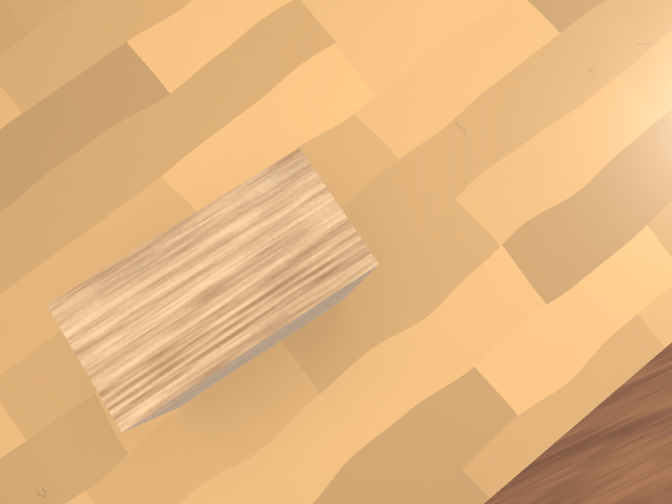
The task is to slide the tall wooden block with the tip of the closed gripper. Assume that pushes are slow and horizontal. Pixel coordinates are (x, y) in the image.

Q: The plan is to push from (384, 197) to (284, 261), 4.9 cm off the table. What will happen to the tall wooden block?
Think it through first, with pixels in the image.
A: In the image, it goes mostly left.
The center of mass is at (228, 301). Projected to the push's height, it's at (225, 298).
The push's line passes through the center of mass.
Pushing left, through the center of mass, slides it with almost no turn.
Answer: It slides along with almost no turn.
